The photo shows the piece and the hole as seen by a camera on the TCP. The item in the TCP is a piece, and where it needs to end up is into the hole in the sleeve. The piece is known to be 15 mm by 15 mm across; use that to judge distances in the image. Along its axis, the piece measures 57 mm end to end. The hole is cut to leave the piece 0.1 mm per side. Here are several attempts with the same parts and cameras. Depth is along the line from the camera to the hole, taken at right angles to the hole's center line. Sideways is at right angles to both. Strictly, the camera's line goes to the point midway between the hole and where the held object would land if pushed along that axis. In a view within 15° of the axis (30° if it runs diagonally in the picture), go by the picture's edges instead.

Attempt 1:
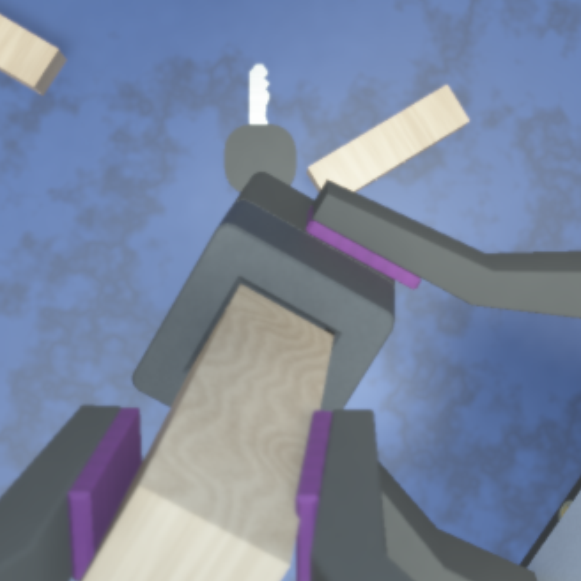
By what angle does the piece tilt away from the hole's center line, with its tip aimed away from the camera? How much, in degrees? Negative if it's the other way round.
0

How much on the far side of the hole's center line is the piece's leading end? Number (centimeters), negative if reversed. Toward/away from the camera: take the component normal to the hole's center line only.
0.00

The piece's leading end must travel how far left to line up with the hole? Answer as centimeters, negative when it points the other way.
0.00

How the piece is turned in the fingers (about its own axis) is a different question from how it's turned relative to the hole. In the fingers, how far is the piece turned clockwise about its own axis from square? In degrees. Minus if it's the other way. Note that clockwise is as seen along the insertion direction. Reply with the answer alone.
30

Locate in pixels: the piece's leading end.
(261, 353)

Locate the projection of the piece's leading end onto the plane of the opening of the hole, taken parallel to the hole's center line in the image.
(261, 352)

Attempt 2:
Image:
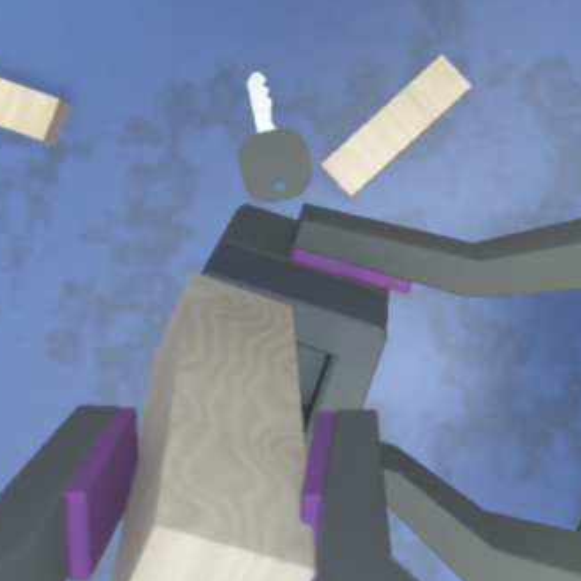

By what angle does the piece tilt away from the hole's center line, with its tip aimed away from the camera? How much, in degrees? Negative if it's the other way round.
0

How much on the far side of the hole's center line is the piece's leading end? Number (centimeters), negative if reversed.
-0.71

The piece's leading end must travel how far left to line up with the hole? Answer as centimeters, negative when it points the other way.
-0.85

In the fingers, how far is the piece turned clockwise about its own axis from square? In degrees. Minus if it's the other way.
23

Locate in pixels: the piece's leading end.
(222, 334)

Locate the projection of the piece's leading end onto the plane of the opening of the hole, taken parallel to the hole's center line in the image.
(225, 326)
